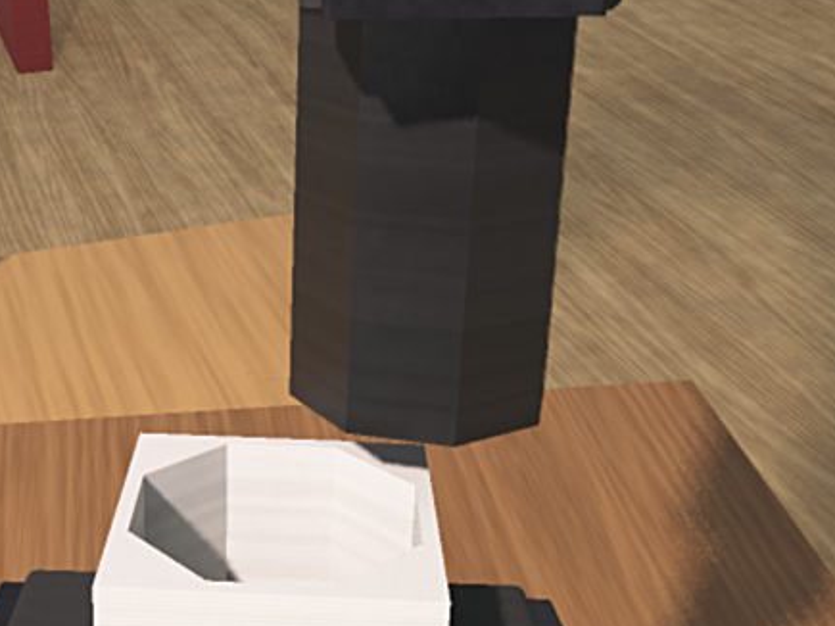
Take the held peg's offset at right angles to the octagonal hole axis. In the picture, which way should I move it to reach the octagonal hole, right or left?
left

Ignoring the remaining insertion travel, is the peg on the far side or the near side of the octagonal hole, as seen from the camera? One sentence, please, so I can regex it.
It is on the far side.
